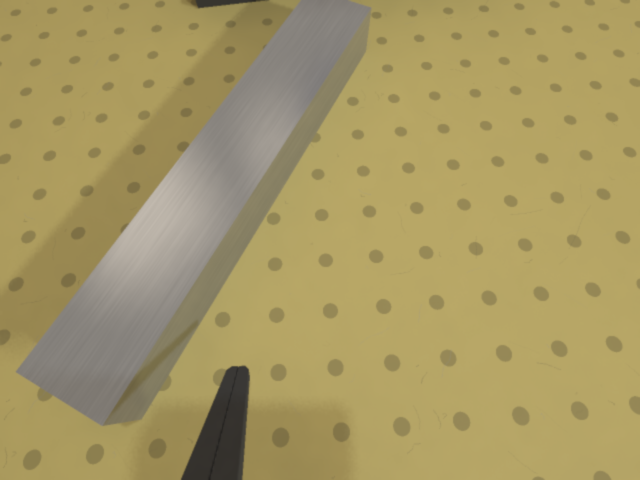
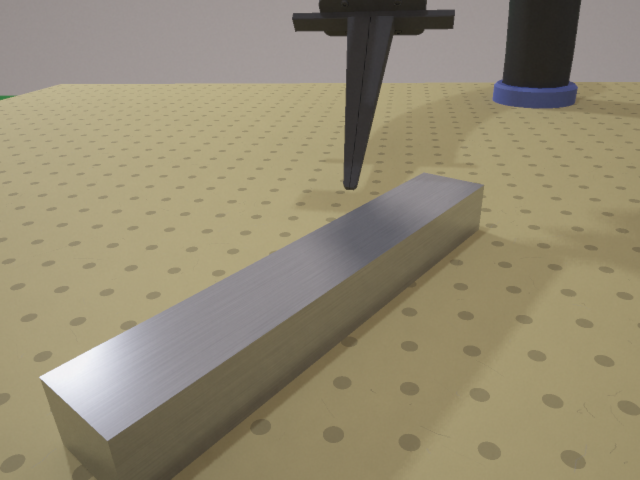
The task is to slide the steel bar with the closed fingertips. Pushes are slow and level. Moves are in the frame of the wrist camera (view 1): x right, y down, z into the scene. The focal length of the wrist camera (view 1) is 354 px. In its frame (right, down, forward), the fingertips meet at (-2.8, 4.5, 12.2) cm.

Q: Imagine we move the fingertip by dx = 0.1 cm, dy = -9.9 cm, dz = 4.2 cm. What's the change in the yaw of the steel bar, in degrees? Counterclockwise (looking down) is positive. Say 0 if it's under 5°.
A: 0
